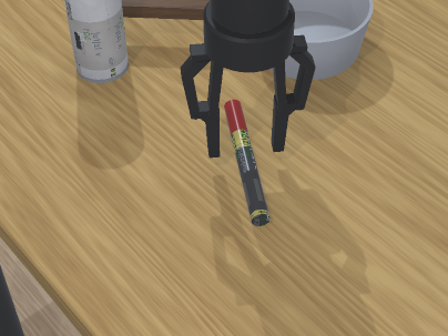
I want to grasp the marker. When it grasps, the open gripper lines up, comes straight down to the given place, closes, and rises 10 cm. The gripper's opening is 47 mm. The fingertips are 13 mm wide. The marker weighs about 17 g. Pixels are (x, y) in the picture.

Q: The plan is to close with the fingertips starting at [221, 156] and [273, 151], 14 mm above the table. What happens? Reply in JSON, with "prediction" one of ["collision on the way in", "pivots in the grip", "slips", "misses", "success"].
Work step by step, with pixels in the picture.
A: Way in: clear.
The fingers overlap it by 2 mm from their tips.
They meet a corner or a slope.
That's too steep for friction to hold.
Answer: {"prediction": "slips"}
